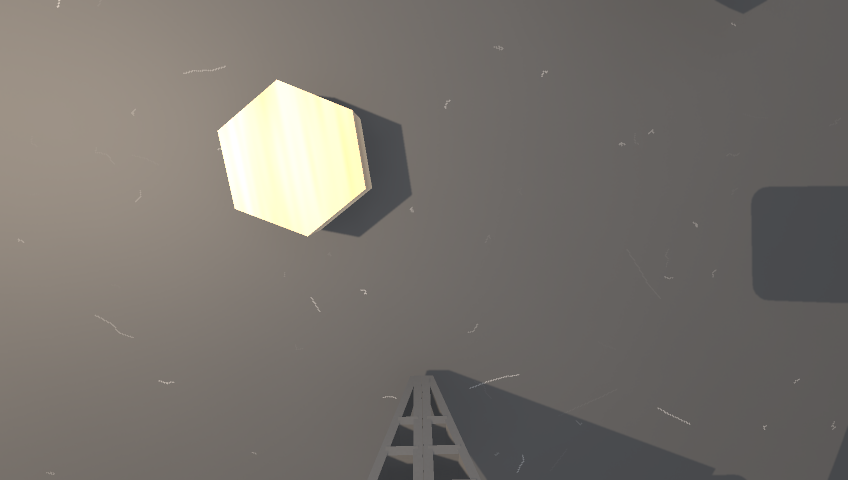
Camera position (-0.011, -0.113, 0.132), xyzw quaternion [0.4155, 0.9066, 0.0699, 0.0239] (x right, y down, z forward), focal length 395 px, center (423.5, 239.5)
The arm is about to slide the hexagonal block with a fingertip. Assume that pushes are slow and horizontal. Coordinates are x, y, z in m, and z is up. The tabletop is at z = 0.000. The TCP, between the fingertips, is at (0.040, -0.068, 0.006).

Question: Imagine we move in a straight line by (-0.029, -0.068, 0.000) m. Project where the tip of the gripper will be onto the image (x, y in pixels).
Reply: (316, 186)

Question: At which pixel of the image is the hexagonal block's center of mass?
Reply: (300, 161)

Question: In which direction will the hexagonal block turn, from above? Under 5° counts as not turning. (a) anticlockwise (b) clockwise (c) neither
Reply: c
